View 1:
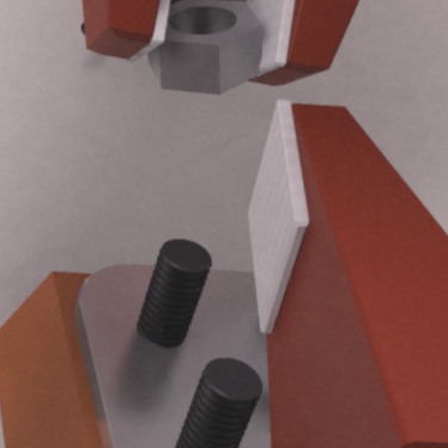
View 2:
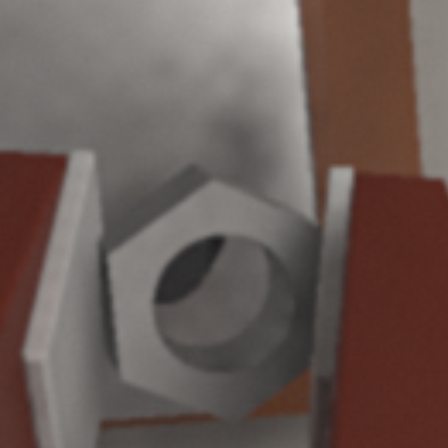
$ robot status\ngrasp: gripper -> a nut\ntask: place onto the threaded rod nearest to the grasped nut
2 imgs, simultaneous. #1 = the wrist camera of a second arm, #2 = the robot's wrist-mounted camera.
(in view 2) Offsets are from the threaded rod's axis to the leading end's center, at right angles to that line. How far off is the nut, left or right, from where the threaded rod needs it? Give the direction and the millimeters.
7 mm right
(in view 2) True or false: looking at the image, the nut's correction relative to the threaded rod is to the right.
False
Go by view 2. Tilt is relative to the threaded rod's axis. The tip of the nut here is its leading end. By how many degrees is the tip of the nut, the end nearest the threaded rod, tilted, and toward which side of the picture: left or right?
17° to the left
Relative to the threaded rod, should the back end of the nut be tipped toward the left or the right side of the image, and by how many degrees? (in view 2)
Toward the left side, 17 degrees
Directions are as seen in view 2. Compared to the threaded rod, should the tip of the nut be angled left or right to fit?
Right.
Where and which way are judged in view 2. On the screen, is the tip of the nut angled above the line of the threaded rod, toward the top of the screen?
Yes
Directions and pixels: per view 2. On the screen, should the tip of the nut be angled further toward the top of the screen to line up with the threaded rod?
No
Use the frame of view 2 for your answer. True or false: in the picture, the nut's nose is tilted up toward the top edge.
True
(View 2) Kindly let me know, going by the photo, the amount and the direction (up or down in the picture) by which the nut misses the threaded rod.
Up, 4 mm
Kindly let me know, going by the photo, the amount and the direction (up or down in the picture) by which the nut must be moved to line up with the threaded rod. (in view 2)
Down, 4 mm
